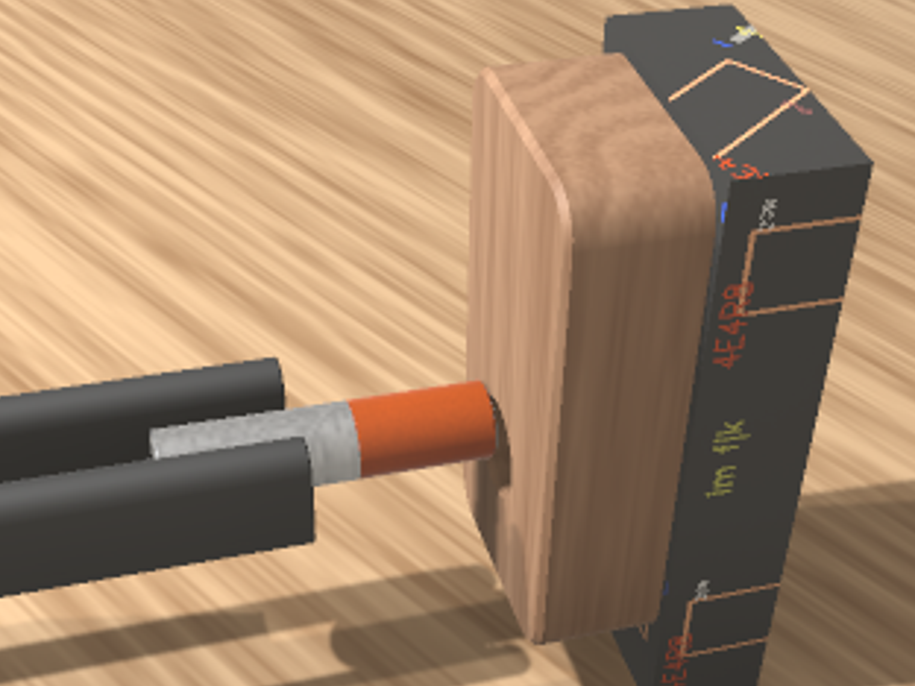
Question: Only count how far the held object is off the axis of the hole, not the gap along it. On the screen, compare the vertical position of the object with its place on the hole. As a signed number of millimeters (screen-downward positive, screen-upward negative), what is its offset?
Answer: -4 mm
